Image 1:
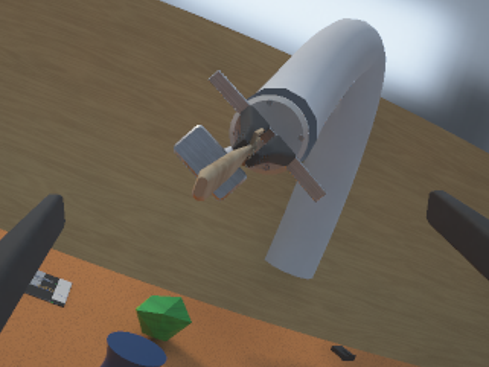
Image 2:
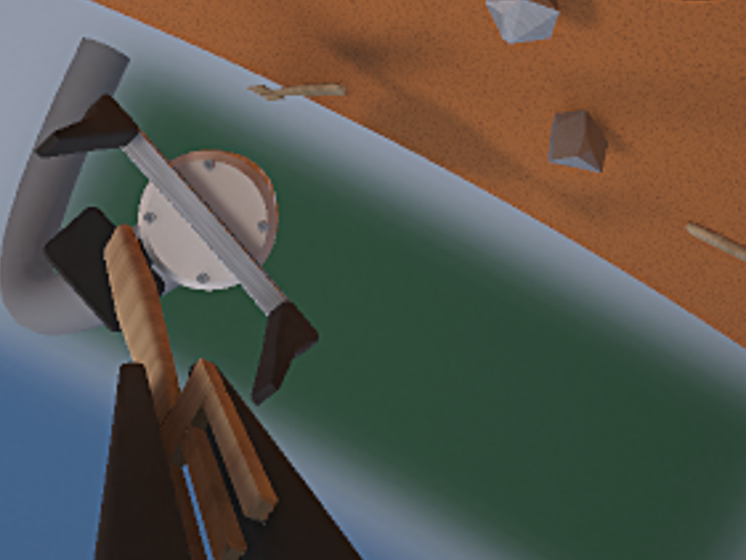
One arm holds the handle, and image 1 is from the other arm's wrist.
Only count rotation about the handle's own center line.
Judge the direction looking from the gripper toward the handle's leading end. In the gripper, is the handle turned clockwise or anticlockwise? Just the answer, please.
clockwise

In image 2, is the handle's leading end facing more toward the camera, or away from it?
away
